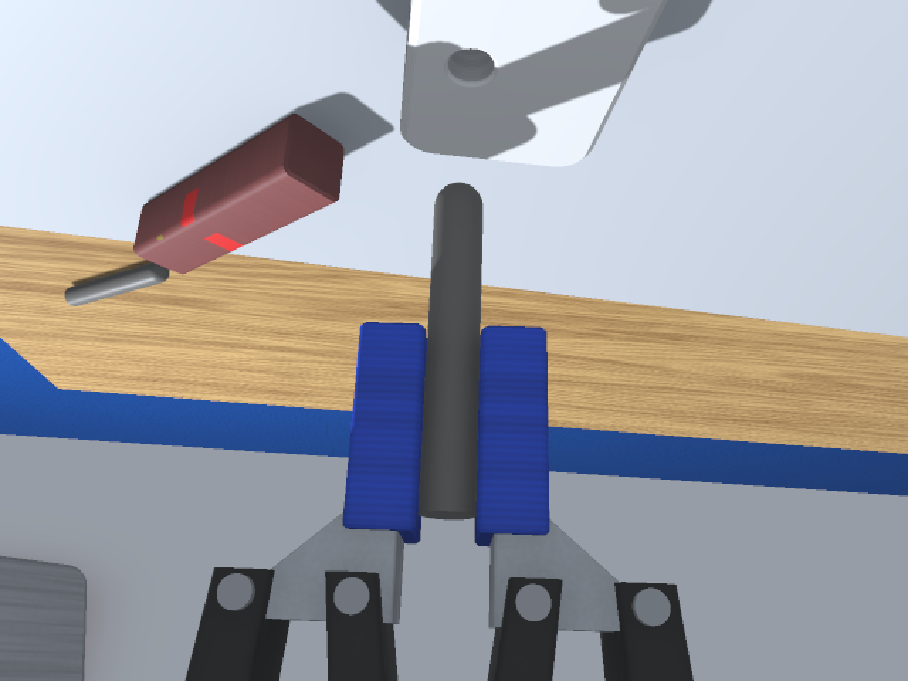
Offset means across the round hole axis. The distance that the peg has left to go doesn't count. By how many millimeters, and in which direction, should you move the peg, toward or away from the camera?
3.5 mm away from the camera
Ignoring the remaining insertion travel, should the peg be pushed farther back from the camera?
Yes.
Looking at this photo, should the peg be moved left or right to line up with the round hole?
It should be moved right.
